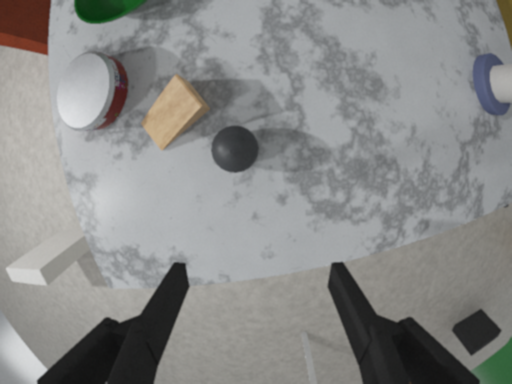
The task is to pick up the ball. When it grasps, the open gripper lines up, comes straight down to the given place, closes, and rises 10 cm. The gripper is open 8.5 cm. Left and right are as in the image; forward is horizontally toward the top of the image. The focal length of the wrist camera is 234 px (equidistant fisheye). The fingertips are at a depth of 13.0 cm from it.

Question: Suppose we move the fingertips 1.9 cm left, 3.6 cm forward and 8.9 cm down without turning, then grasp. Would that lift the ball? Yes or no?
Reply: No

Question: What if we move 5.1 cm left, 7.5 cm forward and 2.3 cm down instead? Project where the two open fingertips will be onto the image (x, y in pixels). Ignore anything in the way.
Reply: (116, 149) and (244, 142)

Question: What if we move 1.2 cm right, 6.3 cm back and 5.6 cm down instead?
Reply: (225, 295) and (316, 294)

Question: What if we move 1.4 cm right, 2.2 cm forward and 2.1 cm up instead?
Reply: (198, 265) and (372, 260)
